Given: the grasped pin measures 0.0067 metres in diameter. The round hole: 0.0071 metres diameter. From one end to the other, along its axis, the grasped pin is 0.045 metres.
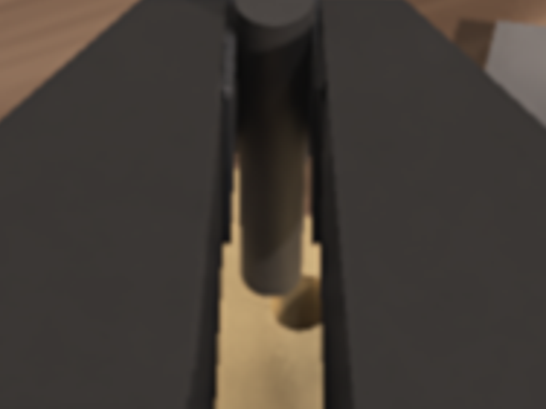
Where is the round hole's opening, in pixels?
(301, 302)
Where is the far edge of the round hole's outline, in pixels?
(293, 276)
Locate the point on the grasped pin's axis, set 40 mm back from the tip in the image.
(273, 33)
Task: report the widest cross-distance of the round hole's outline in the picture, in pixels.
64 px
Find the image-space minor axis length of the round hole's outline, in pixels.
56 px
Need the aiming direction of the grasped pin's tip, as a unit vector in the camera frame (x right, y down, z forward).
[-0.01, 0.65, 0.76]
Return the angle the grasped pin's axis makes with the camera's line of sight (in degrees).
30.1 degrees
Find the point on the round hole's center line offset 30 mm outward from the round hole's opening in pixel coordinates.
(256, 150)
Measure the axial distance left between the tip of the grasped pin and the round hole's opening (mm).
10 mm
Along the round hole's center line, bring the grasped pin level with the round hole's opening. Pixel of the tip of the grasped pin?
(285, 314)
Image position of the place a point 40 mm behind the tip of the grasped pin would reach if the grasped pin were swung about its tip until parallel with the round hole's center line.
(196, 34)
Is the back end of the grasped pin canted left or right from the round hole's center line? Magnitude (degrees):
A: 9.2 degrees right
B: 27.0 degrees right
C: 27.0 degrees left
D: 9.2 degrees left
A
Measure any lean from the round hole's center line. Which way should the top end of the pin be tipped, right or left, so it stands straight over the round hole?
It should be tipped left.
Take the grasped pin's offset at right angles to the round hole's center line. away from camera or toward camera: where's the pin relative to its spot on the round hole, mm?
toward camera, 1 mm
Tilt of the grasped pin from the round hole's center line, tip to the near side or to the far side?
far side
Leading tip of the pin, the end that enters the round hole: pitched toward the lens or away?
Away
